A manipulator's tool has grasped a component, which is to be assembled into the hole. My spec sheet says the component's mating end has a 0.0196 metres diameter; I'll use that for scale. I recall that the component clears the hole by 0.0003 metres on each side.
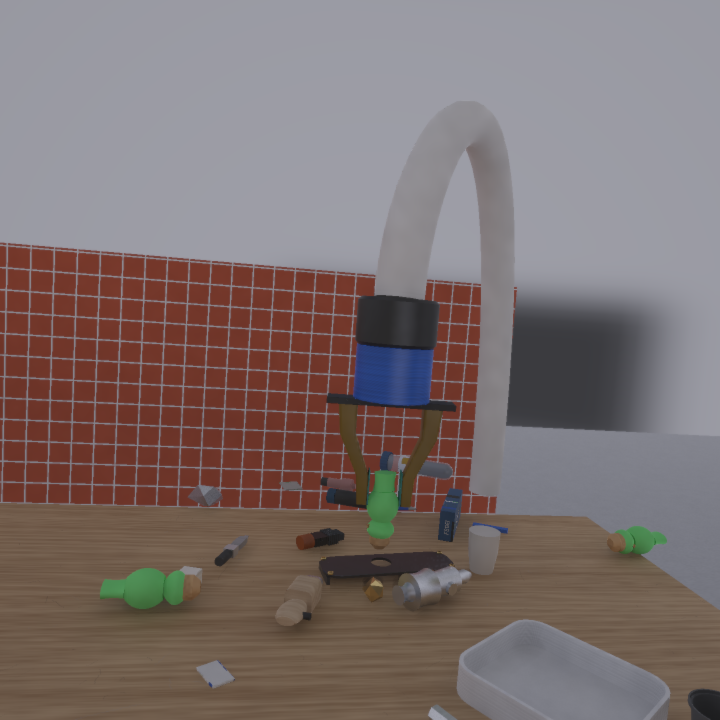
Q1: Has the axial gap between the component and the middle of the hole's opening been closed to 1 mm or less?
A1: No
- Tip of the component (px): (378, 547)
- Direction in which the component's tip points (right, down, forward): [-0.09, 0.99, 0.09]
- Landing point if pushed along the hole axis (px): (377, 562)
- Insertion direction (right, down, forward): [-0.08, 0.99, 0.09]
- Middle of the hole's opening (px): (381, 561)
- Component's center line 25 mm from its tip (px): (381, 522)
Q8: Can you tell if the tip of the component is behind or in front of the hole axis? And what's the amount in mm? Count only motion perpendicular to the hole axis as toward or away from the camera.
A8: Unclear from this view: somewhere between 8.0 mm in front and 2.0 mm behind. I'd look again from closer, or from another side.
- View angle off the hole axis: 67°
